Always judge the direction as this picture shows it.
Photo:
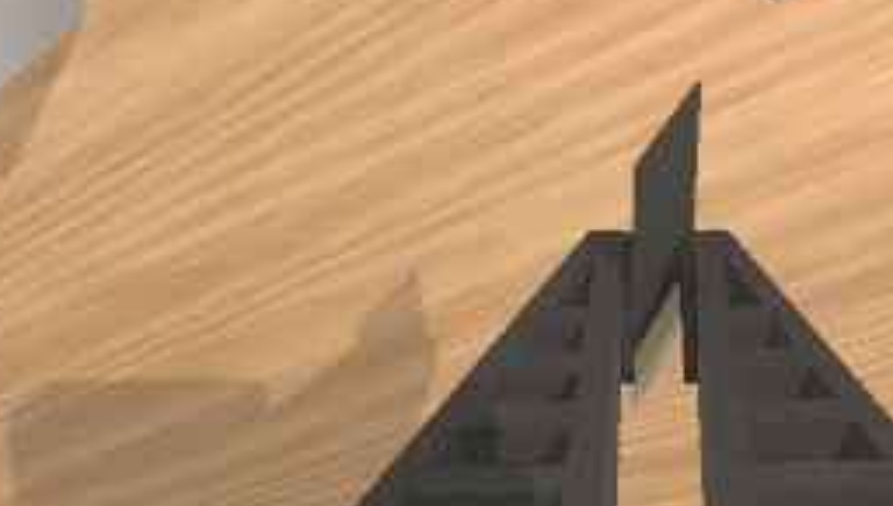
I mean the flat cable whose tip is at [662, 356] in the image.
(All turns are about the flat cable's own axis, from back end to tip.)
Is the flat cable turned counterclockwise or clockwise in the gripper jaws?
Clockwise
